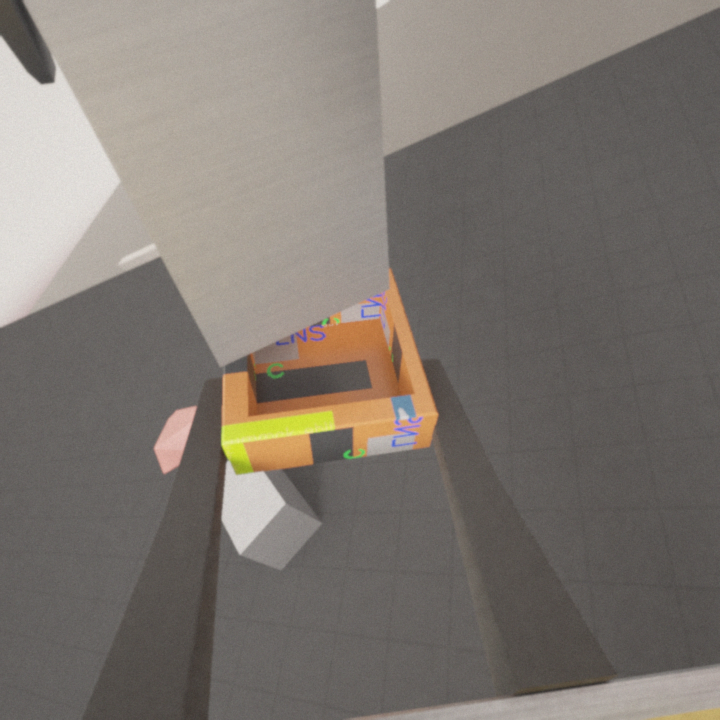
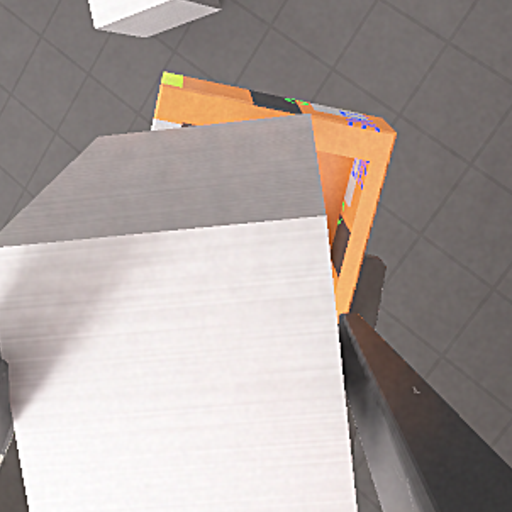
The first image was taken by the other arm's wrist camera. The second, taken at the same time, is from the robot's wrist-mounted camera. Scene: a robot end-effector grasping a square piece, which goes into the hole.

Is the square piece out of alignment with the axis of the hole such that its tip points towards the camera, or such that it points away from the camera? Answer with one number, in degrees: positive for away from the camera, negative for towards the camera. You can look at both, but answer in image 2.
+2
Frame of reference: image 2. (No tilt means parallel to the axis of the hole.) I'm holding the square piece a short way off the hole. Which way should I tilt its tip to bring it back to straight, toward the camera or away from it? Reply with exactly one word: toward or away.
toward
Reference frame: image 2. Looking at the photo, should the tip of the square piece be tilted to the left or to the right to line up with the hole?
To the left.
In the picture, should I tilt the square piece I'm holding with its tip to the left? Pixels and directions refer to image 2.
Yes
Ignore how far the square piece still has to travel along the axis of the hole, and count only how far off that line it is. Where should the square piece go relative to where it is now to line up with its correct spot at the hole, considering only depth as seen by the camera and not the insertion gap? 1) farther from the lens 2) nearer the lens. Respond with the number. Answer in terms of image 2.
1
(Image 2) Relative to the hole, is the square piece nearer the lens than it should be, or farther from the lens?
Nearer
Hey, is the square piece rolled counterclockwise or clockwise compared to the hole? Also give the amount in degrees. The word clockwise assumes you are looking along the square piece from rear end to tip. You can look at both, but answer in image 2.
20° counterclockwise
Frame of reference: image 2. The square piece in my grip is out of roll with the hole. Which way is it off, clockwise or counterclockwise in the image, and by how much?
Counterclockwise, by 20°.
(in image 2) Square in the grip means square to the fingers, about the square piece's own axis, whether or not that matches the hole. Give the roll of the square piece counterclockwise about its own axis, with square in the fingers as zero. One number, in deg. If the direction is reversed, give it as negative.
+9
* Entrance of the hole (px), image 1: (323, 342)
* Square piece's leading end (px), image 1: (273, 273)
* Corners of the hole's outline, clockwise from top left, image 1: (245, 298), (382, 284), (415, 394), (248, 416)
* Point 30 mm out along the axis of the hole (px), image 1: (316, 248)
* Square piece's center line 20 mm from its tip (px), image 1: (249, 196)
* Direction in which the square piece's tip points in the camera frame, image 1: [0.08, 0.61, 0.79]
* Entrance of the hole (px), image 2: (255, 231)
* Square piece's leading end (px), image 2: (216, 227)
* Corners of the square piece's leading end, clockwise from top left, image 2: (98, 136), (310, 113), (332, 317), (128, 334)
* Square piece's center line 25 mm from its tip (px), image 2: (204, 273)
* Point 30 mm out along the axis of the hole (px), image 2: (265, 284)
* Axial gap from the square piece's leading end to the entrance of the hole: 20.0 mm
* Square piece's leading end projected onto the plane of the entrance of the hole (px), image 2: (214, 197)
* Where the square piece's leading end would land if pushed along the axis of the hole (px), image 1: (283, 331)
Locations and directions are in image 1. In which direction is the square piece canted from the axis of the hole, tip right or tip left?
Right
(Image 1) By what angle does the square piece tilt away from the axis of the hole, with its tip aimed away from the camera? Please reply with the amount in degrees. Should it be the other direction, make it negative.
0
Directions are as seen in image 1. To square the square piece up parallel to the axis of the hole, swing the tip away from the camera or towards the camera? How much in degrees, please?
0°
